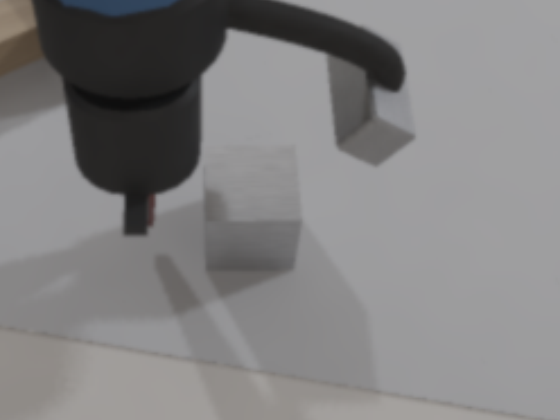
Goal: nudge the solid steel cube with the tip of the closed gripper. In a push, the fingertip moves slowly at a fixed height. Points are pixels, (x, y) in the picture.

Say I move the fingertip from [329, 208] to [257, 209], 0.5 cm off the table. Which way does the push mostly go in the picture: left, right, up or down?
left

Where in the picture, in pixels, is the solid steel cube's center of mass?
[249, 208]

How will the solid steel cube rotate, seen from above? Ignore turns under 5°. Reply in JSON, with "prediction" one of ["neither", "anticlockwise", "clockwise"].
{"prediction": "anticlockwise"}
